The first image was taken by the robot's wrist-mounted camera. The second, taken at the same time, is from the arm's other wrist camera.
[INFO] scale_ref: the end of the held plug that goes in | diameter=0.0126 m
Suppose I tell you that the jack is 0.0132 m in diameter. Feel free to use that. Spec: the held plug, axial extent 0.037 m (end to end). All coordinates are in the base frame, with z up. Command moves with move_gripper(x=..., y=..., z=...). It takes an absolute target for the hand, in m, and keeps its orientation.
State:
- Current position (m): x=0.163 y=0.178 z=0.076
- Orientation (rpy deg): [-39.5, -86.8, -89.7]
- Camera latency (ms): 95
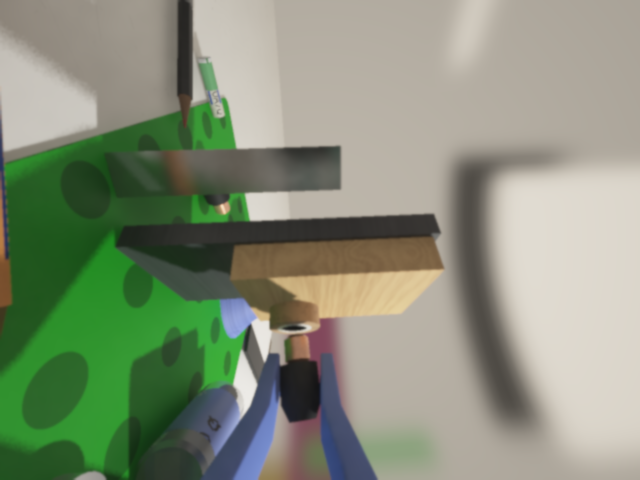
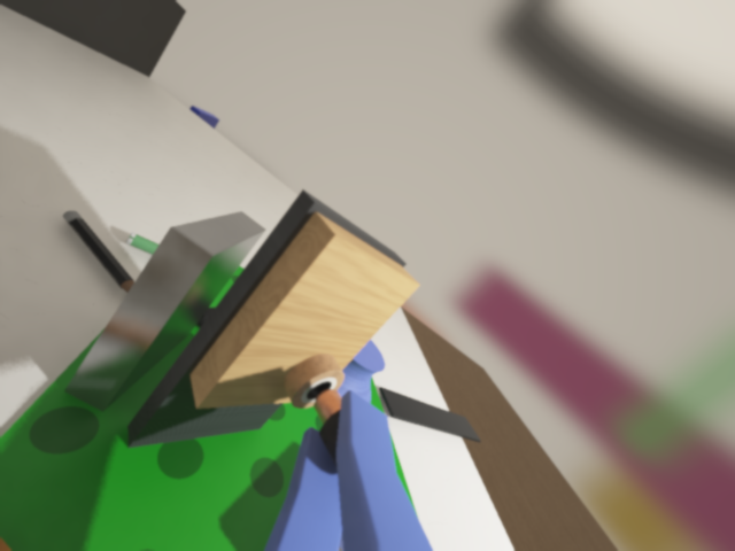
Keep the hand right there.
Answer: move_gripper(x=0.163, y=0.178, z=0.076)
